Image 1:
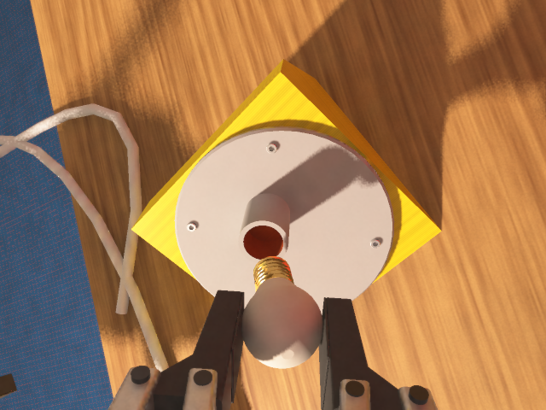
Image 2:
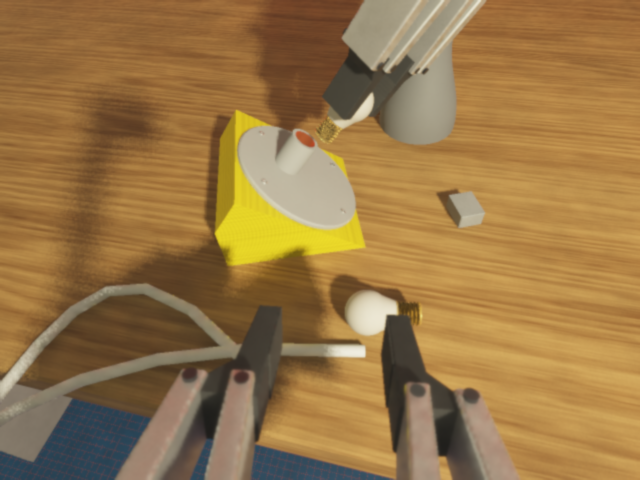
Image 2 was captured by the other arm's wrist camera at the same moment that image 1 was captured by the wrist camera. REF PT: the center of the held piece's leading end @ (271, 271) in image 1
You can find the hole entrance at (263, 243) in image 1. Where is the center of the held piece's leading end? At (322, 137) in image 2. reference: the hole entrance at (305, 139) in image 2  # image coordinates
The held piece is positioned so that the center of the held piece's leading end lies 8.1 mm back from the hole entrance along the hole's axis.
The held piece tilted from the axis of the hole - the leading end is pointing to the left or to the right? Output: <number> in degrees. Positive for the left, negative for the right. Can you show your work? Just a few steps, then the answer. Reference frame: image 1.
Leading end at (271, 271)
30 mm back along its center line: (282, 325)
If it were straight, that would be at (265, 325)
The difference has a component of 16.2 px to the right
At about 3.21 px/mm, that's 16.2 / 3.21 = 5.0 mm
Its rear end leans asin(5.0 / 30) = 10° that way, so its leading end points to the left
So: 10

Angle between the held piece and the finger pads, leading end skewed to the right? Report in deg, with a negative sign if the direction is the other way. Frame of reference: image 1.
-10

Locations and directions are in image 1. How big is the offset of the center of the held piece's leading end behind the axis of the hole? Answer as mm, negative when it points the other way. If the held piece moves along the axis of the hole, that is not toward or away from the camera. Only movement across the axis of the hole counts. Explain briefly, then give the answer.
Image 1: leading end at (271, 271), hole at (263, 243)
Image 2: leading end at (322, 137), hole at (305, 139)
Let g be the gap along the axis, d the offset away from image 1's camera, and s the offset to the right in image 1
s ≈ 4.5 mm
In image 1 it looks 9.7 mm out along the axis: 0.52 g + 0.86 d - 0.02 s = 9.7
In image 2 it looks 7.6 mm out along the axis: 0.89 g - 0.21 d + 0.41 s = 7.6
Solving: g = 8.0 mm, d = 6.5 mm
So: 6.5
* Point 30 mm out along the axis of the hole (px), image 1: (256, 291)
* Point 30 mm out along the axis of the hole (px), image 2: (331, 103)
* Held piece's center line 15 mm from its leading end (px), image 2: (337, 119)
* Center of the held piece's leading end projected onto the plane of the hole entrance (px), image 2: (315, 146)
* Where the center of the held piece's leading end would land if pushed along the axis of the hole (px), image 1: (273, 259)
